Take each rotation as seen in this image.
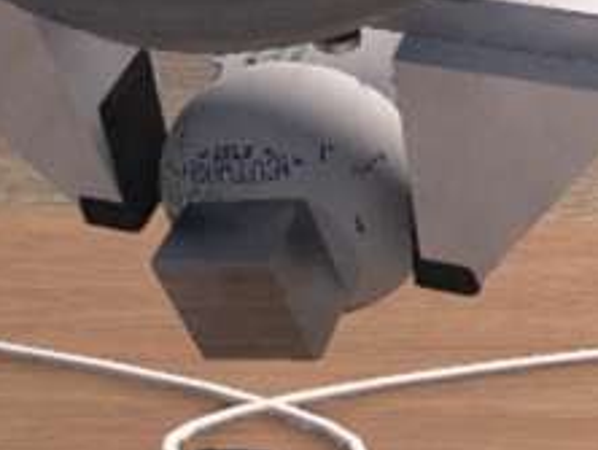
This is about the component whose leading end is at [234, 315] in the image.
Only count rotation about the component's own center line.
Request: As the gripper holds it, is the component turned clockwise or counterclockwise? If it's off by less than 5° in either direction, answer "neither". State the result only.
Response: counterclockwise

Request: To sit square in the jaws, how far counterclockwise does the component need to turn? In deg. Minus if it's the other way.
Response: -16

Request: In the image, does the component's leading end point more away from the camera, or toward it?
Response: toward
